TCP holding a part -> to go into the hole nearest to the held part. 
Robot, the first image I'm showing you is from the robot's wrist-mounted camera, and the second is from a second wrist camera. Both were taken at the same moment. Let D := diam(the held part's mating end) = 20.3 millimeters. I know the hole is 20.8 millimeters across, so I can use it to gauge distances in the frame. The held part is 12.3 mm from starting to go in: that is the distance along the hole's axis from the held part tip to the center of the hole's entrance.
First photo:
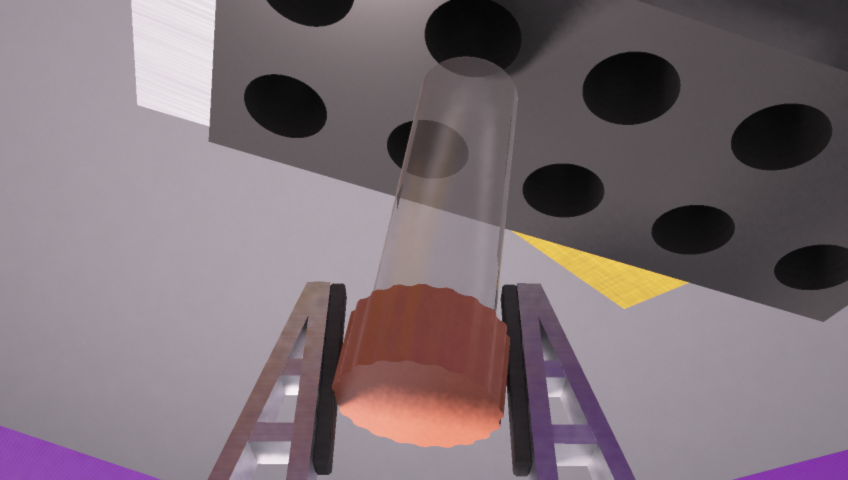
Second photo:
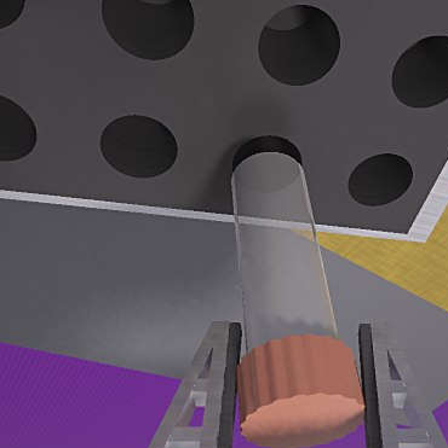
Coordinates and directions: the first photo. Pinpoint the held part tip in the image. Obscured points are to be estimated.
[469, 94]
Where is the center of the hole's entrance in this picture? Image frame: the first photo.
[472, 38]
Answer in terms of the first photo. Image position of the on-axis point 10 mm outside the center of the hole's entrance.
[467, 69]
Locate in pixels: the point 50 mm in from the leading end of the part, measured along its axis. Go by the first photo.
[437, 284]
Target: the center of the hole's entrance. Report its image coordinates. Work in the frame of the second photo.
[267, 165]
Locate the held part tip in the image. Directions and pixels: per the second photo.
[268, 179]
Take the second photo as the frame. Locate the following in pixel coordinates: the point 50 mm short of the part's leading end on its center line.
[290, 328]
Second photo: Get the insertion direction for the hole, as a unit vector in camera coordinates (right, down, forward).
[-0.14, -0.75, 0.64]
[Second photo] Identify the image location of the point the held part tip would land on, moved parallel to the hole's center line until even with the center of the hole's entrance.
[263, 152]
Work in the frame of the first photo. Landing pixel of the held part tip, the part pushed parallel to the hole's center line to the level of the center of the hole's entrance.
[475, 56]
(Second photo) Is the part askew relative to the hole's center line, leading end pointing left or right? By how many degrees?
Right, 0.6°
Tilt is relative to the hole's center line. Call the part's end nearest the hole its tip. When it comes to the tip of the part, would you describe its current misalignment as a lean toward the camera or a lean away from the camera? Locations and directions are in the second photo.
Toward
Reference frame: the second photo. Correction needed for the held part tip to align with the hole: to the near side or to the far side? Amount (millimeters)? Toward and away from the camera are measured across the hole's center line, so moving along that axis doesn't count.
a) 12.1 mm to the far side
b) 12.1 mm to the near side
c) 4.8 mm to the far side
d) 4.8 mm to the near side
c
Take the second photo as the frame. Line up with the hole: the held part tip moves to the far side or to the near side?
Far side
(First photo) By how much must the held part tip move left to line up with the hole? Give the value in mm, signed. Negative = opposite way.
1.3
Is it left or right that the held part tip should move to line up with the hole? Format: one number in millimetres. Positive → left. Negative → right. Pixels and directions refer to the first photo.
1.3
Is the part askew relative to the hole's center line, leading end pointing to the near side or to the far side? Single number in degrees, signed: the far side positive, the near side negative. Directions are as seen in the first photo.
3.1
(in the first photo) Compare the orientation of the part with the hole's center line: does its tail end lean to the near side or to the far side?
Near side
